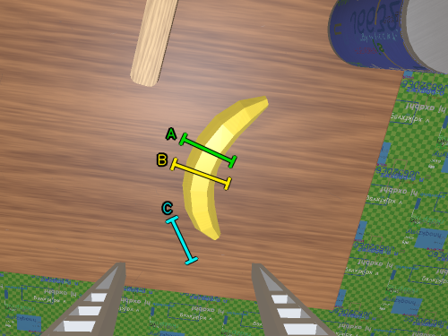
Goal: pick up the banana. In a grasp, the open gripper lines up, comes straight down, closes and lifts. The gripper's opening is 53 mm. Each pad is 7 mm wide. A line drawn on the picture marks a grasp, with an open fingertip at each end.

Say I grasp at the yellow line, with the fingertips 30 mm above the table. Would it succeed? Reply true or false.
false
